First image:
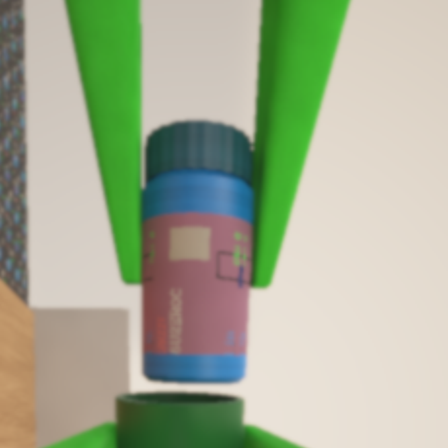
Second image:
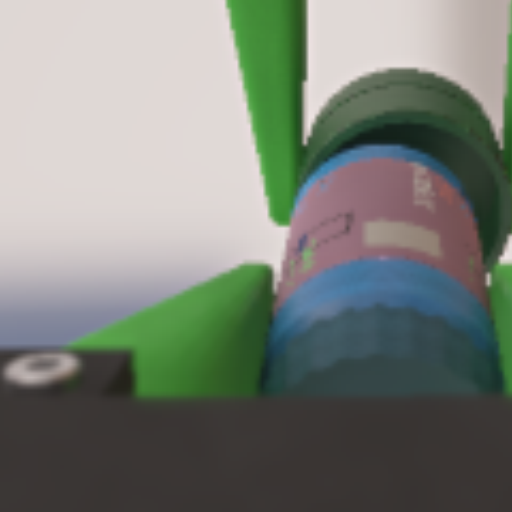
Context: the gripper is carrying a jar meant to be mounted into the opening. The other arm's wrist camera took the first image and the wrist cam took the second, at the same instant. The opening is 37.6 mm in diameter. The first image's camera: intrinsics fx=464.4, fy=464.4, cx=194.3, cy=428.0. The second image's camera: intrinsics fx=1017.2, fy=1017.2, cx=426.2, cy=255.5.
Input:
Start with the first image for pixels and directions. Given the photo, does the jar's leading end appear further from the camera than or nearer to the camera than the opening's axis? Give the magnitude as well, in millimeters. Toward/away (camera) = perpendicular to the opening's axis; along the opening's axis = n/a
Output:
0 mm
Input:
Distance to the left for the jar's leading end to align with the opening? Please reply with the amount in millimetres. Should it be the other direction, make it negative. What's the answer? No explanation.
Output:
4
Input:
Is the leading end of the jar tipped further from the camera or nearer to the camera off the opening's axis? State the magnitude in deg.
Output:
1 degree nearer
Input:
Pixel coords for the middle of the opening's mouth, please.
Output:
[180, 396]
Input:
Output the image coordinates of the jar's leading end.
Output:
[193, 381]
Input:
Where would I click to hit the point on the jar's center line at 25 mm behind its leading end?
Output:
[195, 302]
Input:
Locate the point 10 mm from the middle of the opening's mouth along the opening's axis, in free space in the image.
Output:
[181, 366]
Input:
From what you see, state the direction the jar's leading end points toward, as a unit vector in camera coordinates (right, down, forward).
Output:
[-0.02, 0.99, 0.16]
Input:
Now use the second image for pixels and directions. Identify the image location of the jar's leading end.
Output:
[383, 226]
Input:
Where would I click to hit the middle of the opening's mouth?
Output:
[405, 215]
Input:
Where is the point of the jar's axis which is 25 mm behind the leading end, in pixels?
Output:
[382, 289]
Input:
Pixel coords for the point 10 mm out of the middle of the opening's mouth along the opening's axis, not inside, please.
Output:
[406, 237]
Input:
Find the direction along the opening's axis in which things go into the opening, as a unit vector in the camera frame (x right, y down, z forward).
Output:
[-0.04, -0.44, 0.90]
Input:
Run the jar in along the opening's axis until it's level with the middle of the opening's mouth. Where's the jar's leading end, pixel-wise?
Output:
[383, 216]
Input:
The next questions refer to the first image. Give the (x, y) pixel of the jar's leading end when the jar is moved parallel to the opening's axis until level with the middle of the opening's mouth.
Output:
[193, 396]
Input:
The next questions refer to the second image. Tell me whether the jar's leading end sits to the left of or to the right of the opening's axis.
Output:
Left
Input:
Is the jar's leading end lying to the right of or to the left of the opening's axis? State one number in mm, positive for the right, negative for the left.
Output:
-4
